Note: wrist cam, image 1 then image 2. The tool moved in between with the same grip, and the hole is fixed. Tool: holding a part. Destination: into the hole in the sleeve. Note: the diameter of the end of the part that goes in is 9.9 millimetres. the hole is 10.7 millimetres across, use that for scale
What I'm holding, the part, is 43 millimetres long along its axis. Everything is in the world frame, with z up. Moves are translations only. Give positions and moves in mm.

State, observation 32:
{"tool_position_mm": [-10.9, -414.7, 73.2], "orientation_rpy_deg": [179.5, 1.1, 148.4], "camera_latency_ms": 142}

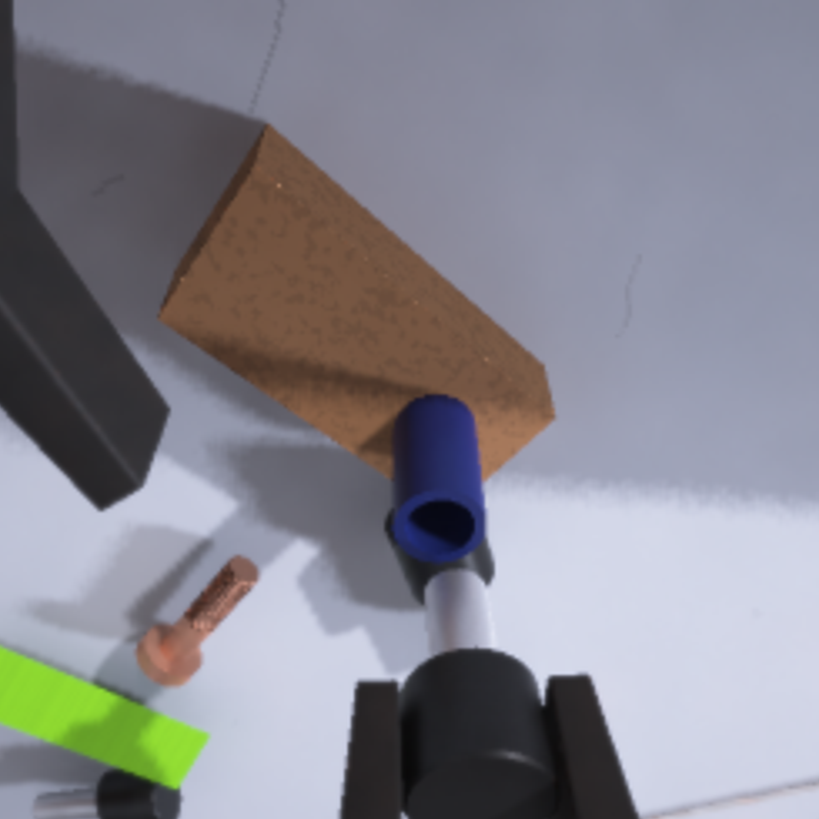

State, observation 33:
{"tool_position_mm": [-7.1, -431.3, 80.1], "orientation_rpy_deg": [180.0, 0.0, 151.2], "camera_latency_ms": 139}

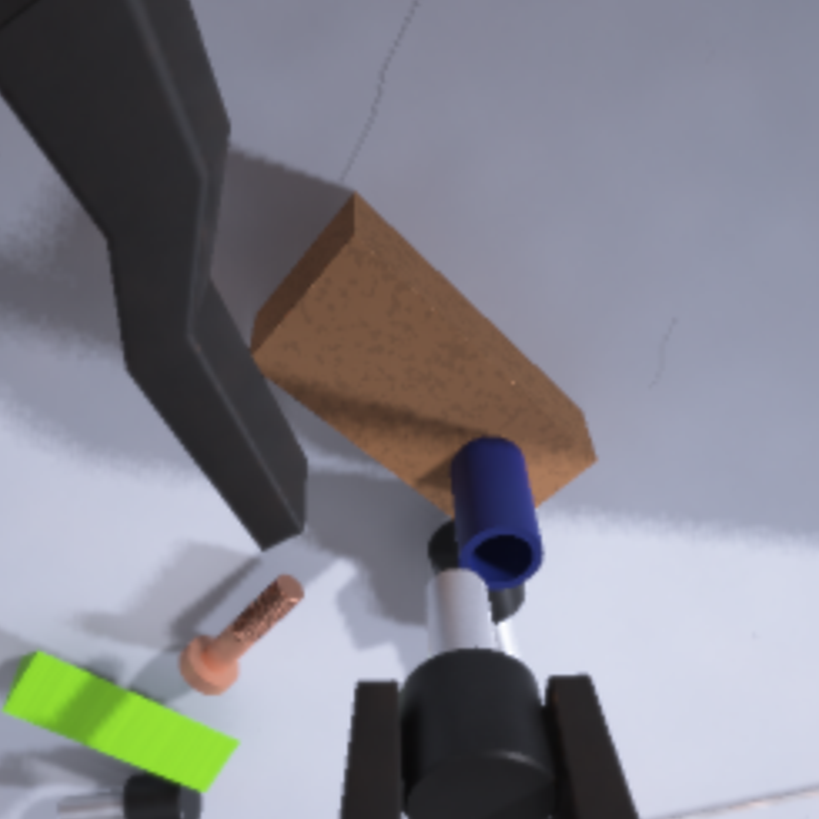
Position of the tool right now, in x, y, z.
[-7.1, -431.3, 80.1]

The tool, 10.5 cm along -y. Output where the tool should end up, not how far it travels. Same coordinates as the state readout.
[-7.1, -536.3, 80.1]

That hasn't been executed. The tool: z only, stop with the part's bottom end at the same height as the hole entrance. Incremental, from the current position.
[0.0, 0.0, -9.9]

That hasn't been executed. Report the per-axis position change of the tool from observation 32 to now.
[3.8, -16.6, 6.9]

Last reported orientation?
[180.0, 0.0, 151.2]
